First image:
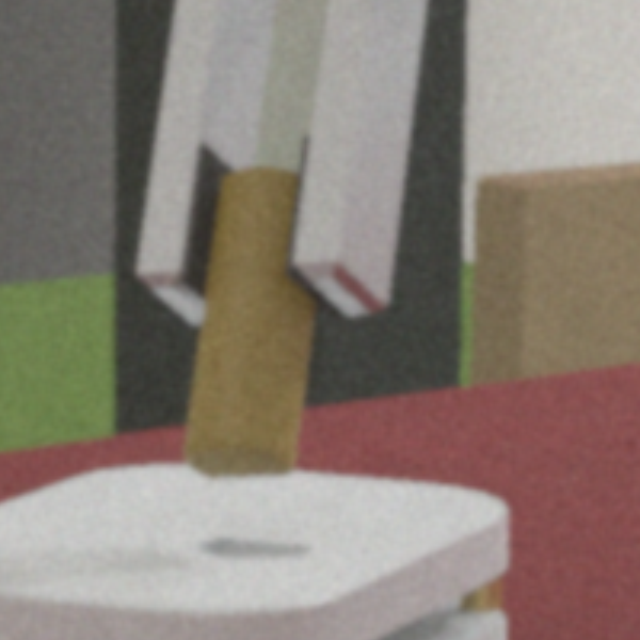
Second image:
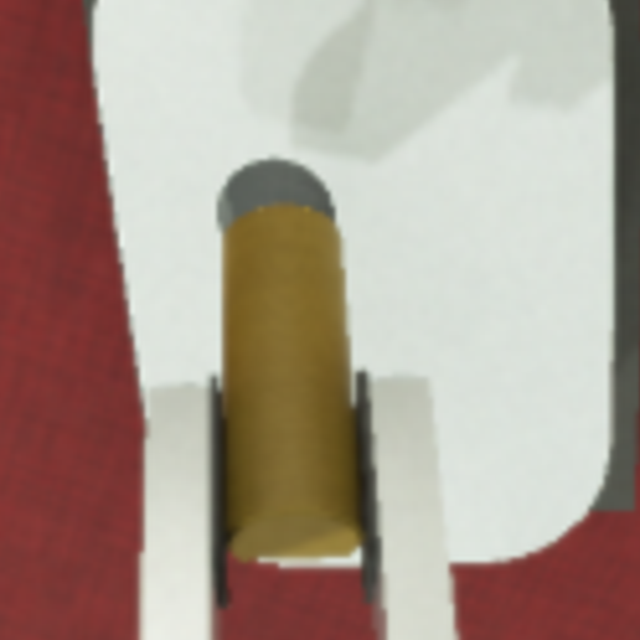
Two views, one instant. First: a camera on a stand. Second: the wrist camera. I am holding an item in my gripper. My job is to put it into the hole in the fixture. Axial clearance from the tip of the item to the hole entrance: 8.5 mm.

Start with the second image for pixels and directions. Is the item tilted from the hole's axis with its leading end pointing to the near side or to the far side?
near side
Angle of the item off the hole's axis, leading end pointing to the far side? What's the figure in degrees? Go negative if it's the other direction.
-26.8
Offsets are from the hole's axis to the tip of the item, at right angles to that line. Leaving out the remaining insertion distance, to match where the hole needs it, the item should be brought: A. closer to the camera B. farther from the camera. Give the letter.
B
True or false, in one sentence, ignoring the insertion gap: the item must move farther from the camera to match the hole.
True, it must move farther from the camera.
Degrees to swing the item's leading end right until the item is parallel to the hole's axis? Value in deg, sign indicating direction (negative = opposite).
15.9
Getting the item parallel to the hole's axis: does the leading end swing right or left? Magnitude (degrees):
right, 15.9 degrees
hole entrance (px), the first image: (253, 547)
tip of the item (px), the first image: (237, 467)
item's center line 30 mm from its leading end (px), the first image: (273, 208)
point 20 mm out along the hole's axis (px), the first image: (255, 360)
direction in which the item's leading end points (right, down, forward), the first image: [-0.09, 0.95, -0.31]
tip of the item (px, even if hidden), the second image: (281, 239)
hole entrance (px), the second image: (275, 215)
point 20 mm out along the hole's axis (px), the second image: (248, 293)
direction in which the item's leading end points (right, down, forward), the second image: [-0.01, -0.84, 0.54]
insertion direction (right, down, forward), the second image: [0.15, -0.46, 0.88]
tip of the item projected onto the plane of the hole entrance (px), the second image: (291, 209)
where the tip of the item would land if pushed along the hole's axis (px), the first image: (237, 546)
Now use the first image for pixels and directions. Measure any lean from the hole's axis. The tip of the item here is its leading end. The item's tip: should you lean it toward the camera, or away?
away
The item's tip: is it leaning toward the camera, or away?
toward
